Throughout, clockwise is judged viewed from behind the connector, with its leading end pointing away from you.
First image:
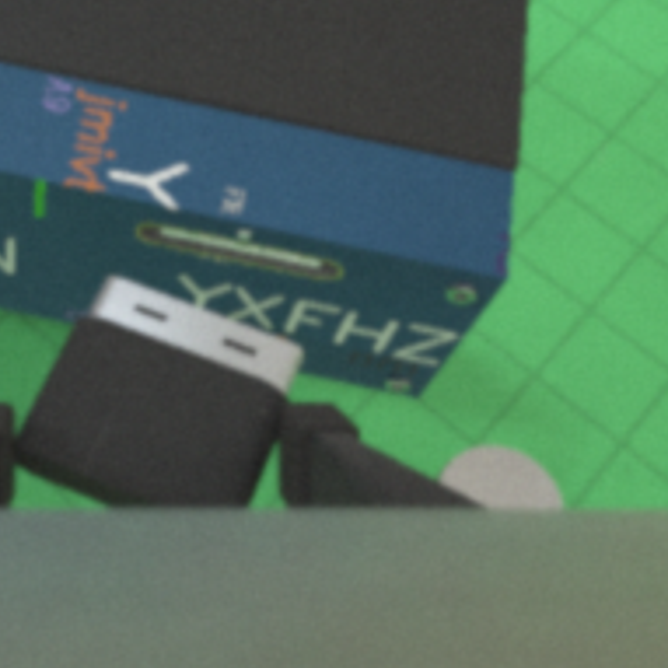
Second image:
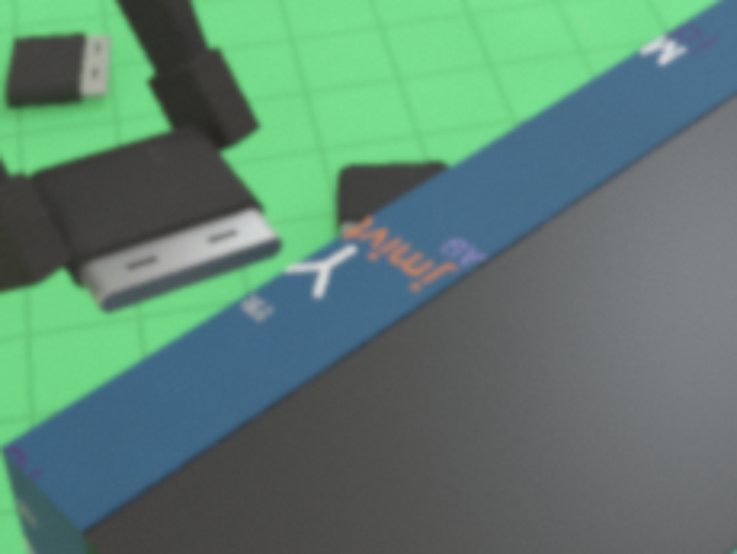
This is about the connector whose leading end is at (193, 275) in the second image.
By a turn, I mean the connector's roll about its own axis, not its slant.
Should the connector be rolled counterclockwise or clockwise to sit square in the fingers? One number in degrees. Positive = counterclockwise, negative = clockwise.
0
